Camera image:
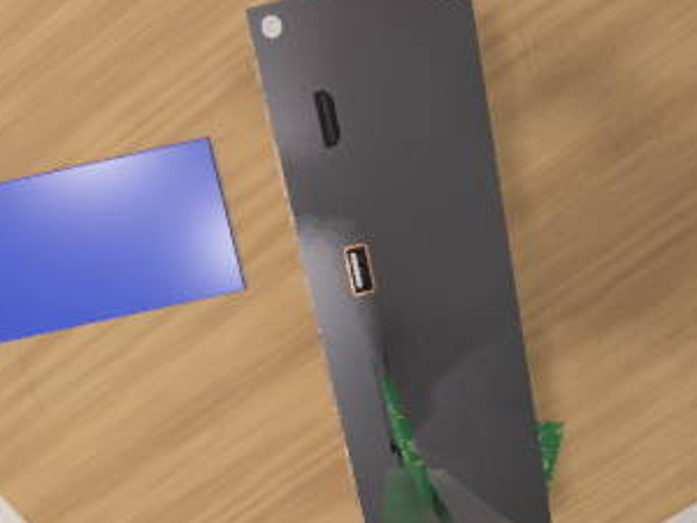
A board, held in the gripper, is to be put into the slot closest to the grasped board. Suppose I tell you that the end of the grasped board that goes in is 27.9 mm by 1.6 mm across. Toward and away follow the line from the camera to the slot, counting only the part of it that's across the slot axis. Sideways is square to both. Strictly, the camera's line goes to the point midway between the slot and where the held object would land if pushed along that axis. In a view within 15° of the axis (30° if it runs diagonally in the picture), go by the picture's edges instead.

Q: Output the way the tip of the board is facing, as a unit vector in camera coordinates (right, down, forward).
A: [-0.04, -0.27, 0.96]
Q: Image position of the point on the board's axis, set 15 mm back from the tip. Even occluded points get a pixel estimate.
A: [403, 446]
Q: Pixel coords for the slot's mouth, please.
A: [388, 405]
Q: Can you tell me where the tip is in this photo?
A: [394, 422]
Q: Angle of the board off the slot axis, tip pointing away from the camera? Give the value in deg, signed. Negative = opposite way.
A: 0
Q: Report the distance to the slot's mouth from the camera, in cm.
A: 21.9 cm
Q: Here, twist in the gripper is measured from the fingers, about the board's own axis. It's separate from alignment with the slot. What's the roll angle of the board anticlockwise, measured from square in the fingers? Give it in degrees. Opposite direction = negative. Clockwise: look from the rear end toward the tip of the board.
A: 16
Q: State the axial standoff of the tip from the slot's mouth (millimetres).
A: 13
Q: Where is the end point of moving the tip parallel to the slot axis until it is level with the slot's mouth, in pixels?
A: [388, 404]
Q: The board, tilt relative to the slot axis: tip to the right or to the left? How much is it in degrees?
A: 0 degrees
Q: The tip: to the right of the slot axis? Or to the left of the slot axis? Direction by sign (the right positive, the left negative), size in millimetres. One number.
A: 0
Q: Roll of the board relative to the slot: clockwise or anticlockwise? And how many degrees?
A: 0 degrees
